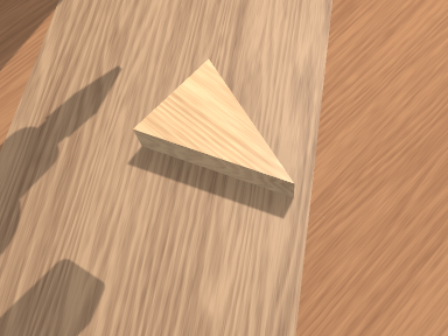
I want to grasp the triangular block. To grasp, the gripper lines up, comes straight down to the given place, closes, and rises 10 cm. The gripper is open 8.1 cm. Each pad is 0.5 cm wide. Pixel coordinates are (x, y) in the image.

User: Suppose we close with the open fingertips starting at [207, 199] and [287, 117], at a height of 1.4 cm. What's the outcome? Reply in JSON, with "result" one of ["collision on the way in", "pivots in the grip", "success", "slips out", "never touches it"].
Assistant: {"result": "success"}
